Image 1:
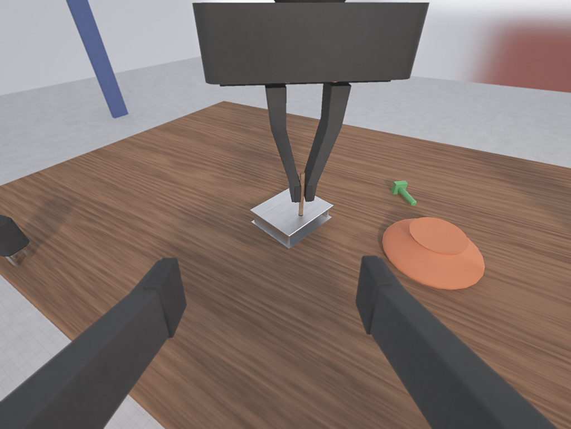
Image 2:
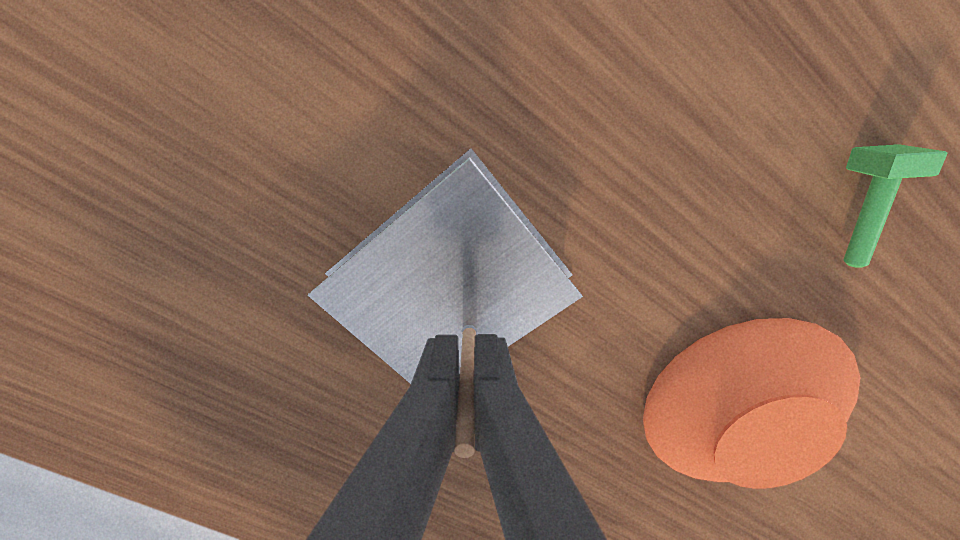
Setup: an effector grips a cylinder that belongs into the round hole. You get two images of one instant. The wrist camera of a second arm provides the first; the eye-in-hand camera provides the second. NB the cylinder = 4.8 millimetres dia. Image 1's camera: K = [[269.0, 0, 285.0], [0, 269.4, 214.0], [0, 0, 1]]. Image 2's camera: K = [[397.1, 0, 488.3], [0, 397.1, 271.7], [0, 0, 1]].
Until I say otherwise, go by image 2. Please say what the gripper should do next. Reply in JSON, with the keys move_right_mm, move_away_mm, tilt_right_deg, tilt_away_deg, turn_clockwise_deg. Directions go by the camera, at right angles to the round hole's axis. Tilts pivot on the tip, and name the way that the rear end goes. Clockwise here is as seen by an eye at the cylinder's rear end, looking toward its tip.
{"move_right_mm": -0.1, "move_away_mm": 0.0, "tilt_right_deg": 0, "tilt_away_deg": 0, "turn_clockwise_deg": 0}
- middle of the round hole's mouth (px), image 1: [300, 214]
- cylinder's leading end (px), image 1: [300, 213]
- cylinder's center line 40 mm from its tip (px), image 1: [302, 182]
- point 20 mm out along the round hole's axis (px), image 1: [301, 199]
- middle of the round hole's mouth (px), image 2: [469, 331]
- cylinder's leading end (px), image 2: [469, 333]
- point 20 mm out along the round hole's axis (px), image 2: [467, 367]
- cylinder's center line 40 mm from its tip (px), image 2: [465, 419]
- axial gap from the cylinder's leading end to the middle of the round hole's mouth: 1.4 mm
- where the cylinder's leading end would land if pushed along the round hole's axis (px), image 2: [469, 331]
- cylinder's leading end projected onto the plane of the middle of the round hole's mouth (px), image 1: [300, 214]
